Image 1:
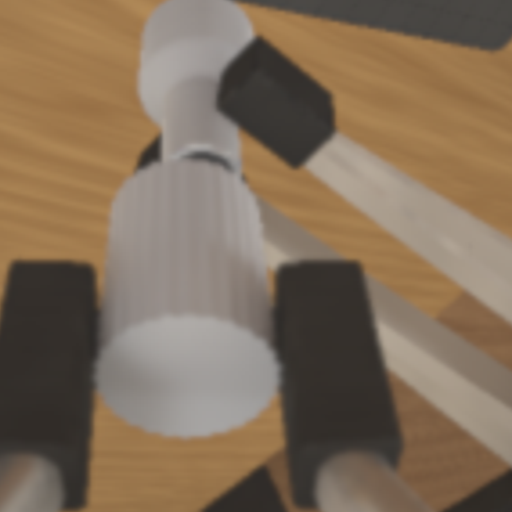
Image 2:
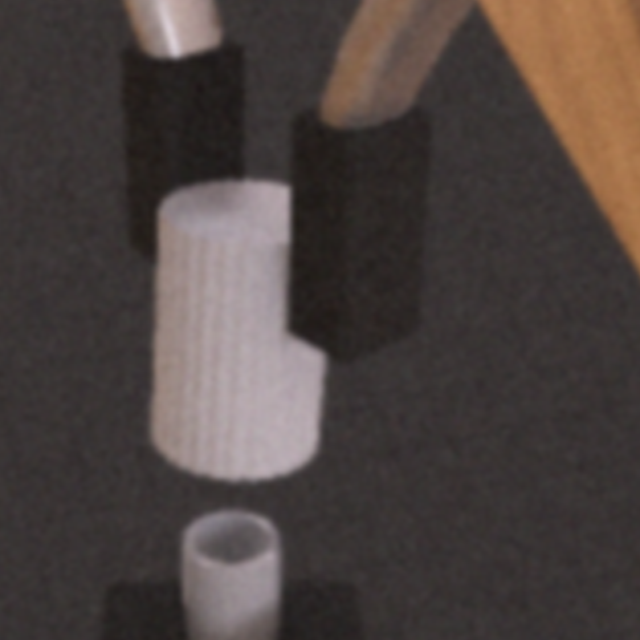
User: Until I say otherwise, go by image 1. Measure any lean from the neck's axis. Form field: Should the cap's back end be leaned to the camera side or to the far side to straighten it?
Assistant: The back end should be leaned 4.0° to the far side.
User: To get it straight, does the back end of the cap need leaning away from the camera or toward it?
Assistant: Away from the camera
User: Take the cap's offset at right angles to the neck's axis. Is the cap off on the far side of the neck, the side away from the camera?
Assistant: No
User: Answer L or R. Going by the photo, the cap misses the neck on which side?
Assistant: L
